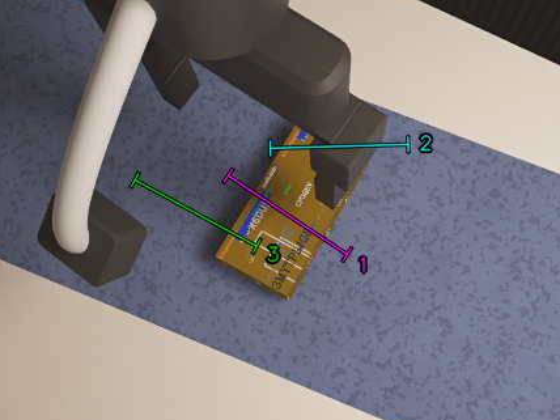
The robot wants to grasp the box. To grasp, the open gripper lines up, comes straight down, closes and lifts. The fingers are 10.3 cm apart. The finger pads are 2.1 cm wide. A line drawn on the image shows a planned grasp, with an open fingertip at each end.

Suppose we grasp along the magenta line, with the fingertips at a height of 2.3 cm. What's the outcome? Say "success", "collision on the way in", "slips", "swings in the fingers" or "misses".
success
